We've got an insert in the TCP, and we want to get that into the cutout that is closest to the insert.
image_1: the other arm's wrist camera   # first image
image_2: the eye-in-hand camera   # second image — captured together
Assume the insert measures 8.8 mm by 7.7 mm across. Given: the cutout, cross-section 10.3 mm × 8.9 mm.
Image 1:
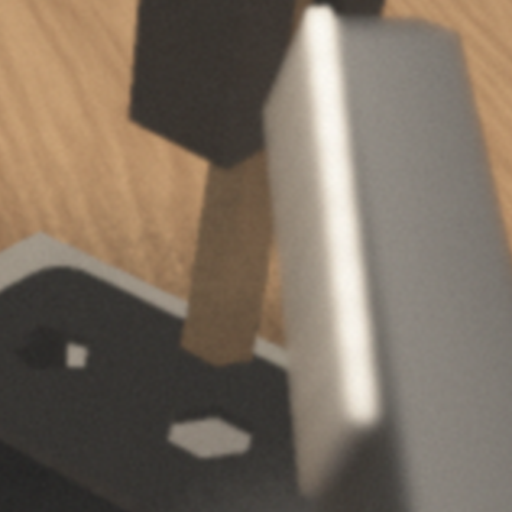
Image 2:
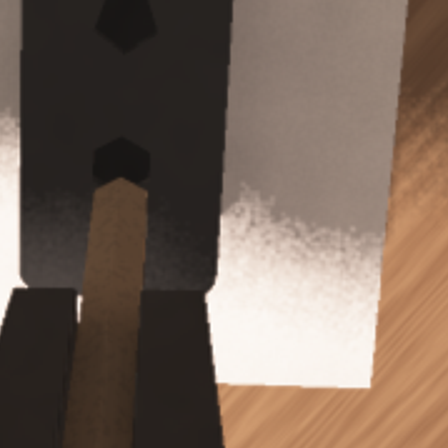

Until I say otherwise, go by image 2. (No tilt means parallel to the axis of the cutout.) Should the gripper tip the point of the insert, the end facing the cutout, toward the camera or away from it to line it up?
Away from it
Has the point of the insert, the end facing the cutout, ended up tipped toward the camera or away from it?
Toward the camera
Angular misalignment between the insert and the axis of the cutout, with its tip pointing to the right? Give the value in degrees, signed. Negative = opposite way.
0
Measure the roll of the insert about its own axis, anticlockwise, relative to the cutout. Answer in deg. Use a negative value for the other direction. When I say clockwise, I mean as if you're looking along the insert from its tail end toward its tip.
2
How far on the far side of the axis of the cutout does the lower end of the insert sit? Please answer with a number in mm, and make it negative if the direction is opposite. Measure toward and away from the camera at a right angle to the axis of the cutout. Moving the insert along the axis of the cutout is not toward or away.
0.1
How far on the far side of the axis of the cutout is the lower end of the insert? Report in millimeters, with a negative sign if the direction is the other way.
0.1
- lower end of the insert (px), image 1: (219, 343)
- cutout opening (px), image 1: (209, 431)
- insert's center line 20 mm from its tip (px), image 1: (243, 190)
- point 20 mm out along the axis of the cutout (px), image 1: (220, 277)
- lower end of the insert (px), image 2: (121, 202)
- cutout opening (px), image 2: (121, 166)
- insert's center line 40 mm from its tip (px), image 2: (104, 394)
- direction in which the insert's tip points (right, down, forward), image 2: [0.01, -0.35, 0.94]
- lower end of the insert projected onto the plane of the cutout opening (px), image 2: (123, 167)
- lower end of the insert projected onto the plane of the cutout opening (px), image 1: (212, 430)
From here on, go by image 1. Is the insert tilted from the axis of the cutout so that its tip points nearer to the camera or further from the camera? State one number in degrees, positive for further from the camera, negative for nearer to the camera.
3
